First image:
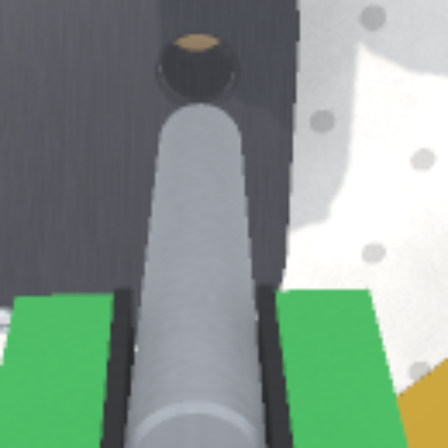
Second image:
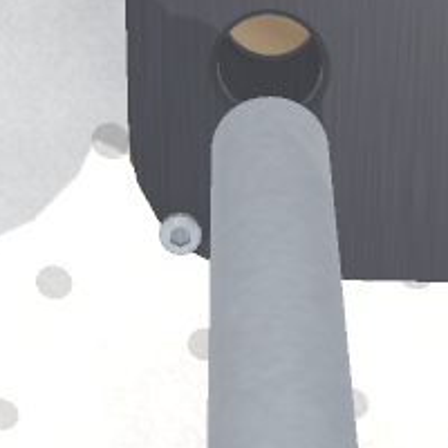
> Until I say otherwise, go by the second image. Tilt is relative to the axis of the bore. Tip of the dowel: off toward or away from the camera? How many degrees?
Toward, 7°
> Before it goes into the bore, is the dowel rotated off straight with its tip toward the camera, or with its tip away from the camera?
It's rotated with its tip toward the camera.
